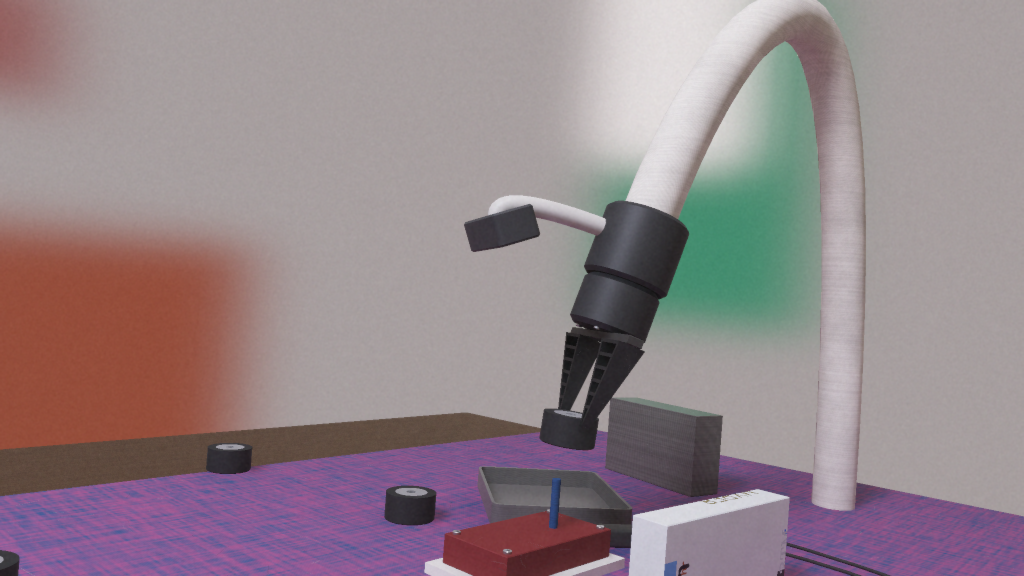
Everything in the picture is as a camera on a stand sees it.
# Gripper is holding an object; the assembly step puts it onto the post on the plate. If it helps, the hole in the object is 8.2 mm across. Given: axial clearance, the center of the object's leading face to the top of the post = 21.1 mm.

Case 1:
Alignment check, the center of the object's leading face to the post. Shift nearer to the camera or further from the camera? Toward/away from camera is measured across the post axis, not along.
Nearer
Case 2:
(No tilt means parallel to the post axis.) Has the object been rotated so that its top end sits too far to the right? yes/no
yes
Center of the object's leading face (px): (566, 443)
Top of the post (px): (556, 478)
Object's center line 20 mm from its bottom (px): (571, 416)
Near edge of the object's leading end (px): (566, 448)
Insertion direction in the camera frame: [-0.08, 1.00, -0.01]
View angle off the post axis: 77.5°
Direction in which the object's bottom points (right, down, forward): [-0.16, 0.99, -0.01]
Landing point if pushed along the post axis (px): (564, 473)
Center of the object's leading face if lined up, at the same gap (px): (559, 448)
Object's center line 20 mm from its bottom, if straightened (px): (568, 415)
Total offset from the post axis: 22 mm
